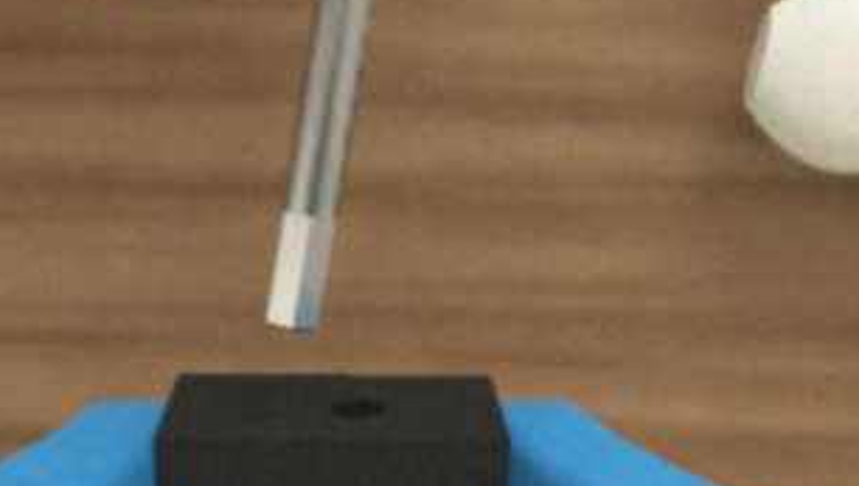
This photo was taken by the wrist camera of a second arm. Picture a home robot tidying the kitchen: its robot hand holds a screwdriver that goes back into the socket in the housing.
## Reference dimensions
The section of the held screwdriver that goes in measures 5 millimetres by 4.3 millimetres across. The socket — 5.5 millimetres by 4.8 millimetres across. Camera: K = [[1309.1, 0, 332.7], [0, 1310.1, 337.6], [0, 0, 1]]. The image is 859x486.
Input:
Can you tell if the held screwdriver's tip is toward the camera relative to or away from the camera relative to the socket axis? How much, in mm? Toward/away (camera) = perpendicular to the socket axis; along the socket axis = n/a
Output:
toward, 4 mm

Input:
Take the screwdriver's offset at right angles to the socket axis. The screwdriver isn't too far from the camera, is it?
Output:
No, it isn't.

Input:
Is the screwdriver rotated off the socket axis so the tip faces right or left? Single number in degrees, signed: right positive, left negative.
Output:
-10

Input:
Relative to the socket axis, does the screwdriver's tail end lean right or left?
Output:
right

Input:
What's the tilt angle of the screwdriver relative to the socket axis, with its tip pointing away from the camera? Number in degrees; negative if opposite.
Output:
-7

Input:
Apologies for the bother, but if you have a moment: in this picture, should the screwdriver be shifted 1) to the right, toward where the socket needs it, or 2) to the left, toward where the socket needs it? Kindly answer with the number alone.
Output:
1

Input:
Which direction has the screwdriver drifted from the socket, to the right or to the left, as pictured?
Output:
It has drifted to the left.
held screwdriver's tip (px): [291, 326]
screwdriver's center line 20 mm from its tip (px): [329, 97]
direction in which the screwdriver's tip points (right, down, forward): [-0.17, 0.97, 0.18]
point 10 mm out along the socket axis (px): [358, 303]
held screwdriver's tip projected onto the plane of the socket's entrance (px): [292, 423]
